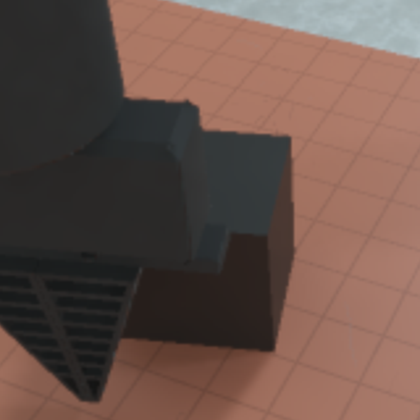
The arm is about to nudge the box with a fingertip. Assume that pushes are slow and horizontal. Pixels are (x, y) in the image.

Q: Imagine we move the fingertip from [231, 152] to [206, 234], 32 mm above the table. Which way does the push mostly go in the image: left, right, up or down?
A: down

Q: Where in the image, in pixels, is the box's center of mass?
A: [204, 238]

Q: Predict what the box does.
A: It slides along with almost no turn.
